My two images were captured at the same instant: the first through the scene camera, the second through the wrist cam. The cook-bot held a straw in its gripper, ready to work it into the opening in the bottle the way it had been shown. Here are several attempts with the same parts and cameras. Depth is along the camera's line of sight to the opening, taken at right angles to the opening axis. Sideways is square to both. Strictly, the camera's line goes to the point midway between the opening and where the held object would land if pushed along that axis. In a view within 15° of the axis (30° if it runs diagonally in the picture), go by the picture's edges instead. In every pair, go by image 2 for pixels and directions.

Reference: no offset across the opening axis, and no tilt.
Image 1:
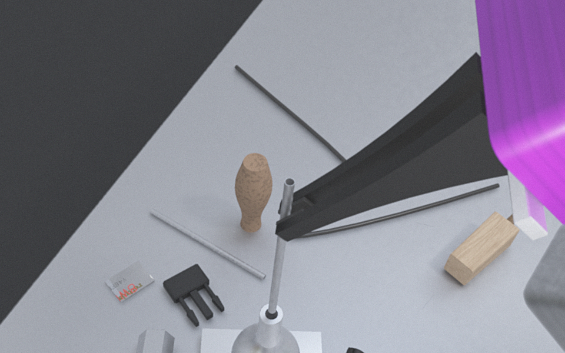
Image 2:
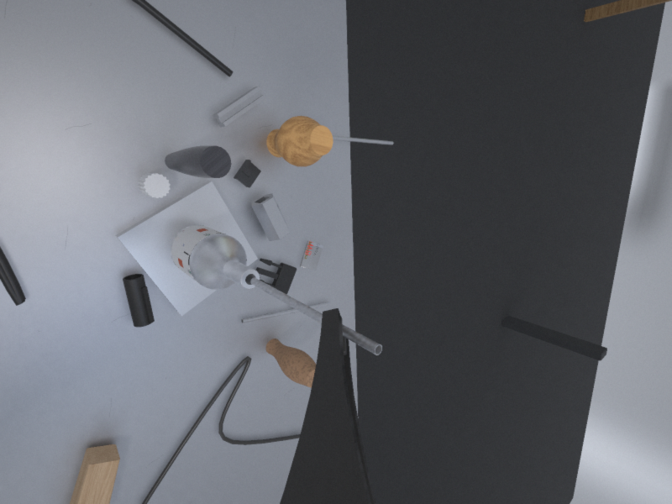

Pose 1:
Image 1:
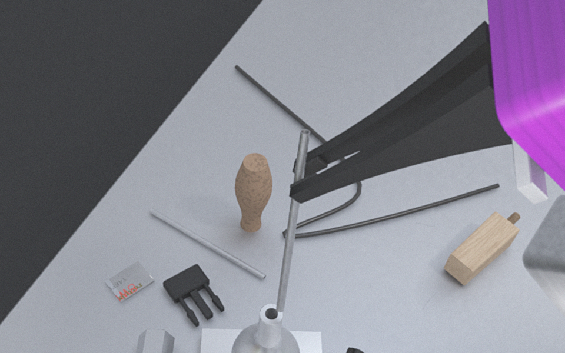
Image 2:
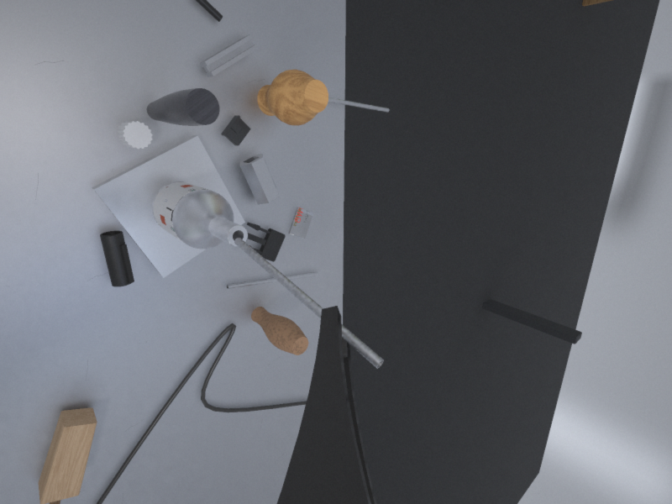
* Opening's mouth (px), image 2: (238, 236)
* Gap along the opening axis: 0.90 cm

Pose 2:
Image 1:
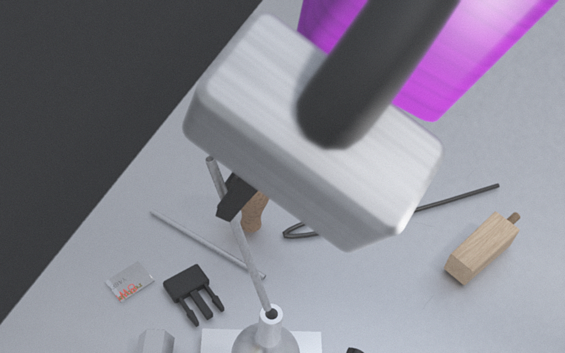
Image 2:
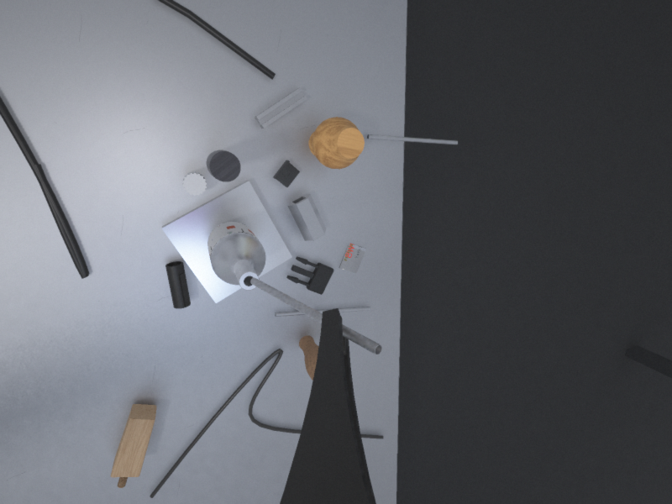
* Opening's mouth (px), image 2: (249, 281)
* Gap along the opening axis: 1.28 cm
